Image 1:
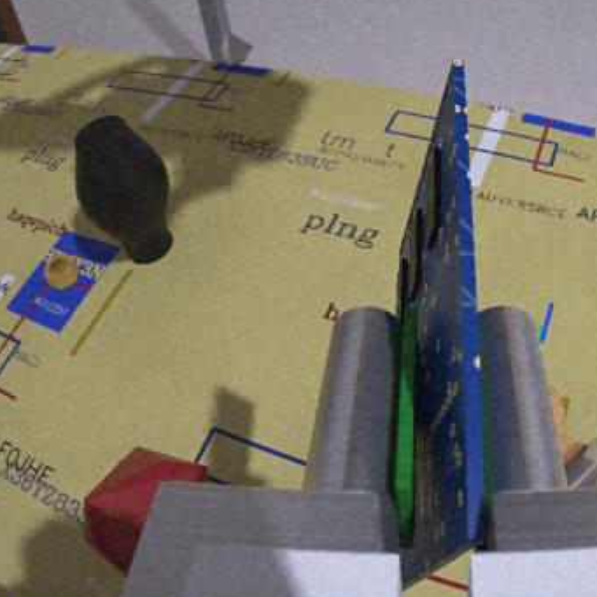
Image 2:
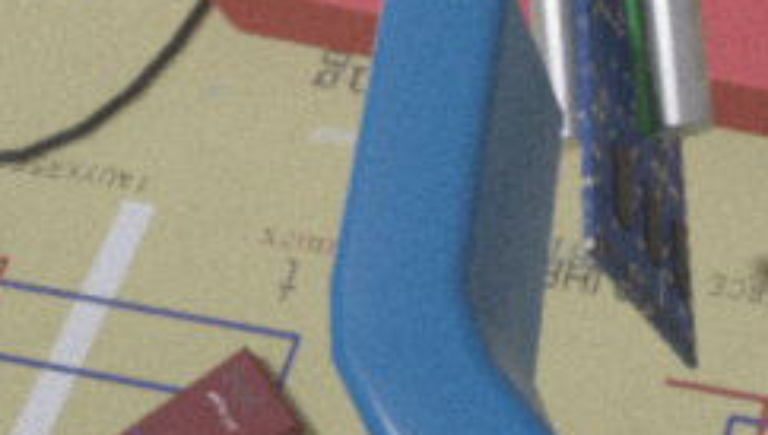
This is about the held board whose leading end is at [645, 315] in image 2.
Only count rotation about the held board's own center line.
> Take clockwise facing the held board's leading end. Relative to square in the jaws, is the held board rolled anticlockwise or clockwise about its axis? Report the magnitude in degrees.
11.9° anticlockwise
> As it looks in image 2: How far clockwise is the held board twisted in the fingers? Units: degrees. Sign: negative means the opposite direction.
-11.9
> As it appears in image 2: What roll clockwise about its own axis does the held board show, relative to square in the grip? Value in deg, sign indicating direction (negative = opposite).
-11.9
